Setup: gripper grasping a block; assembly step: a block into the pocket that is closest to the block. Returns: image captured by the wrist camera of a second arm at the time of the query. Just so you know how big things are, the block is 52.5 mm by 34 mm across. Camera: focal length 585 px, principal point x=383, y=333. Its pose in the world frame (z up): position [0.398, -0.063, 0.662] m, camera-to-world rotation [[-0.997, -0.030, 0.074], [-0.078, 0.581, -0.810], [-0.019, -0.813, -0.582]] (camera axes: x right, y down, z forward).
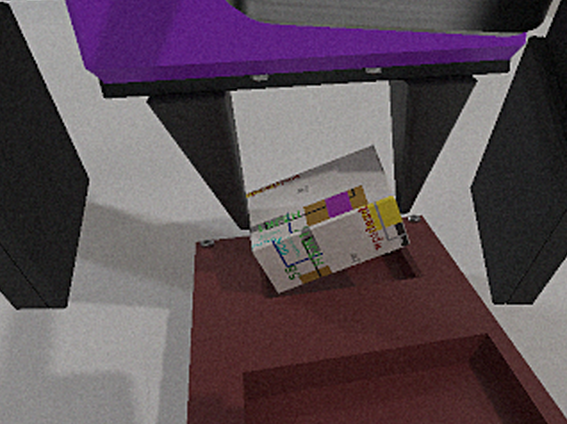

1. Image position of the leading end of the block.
x=336, y=241
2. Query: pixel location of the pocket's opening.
x=336, y=261
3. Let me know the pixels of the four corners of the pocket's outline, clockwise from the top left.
x=261, y=248, x=392, y=231, x=417, y=275, x=268, y=295
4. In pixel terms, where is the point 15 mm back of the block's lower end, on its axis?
x=323, y=212
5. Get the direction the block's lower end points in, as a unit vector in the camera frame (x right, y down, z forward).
[0.27, 0.59, 0.76]
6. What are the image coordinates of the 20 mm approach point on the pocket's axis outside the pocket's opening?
x=332, y=216
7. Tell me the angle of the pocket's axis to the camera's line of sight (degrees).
61.6
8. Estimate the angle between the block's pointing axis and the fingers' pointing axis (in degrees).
21.9
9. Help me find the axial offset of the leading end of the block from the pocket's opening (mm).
13
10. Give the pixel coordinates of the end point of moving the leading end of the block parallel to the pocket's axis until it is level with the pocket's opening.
x=338, y=270
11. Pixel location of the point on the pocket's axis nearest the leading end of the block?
x=334, y=232
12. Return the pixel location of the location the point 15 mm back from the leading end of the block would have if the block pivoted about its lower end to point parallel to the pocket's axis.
x=334, y=205
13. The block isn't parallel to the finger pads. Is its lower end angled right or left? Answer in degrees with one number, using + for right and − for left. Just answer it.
+17.3
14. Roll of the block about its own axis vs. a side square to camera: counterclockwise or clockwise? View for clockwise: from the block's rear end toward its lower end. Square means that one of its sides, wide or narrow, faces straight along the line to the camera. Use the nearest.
Clockwise
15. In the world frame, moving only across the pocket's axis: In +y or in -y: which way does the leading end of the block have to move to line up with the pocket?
-y
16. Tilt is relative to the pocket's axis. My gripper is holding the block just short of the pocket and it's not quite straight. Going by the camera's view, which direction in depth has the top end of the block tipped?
Toward the camera
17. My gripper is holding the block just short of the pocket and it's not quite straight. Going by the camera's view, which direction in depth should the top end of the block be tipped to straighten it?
Away from the camera
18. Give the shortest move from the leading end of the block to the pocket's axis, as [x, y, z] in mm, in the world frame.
[2.2, -7.4, 0.0]
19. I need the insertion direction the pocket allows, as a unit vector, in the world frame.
[0.00, 0.00, -1.00]
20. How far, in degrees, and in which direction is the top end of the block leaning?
16.1° to the left
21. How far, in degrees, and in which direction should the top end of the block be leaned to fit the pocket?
16.1° to the right
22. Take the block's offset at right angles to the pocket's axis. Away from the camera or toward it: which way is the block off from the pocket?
toward
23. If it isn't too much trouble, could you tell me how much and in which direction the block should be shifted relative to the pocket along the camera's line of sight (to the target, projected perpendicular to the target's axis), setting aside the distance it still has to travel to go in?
8 mm away from the camera
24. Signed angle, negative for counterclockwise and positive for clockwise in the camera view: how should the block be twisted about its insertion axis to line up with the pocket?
-2.8°
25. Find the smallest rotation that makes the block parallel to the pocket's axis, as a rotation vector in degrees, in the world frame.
[17, -13, 0]
